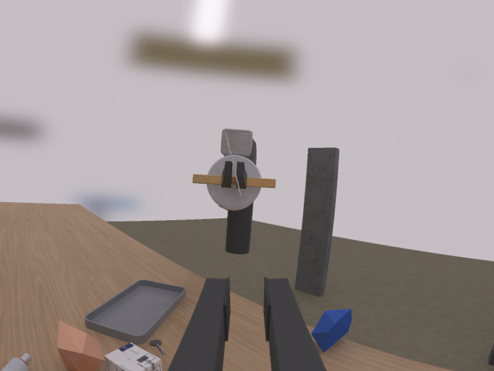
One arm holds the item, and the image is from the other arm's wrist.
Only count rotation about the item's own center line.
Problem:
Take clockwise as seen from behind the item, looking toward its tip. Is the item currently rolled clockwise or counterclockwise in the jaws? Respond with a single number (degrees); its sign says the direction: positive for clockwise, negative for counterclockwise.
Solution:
17
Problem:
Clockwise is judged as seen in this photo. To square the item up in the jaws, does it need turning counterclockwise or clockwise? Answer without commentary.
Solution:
clockwise
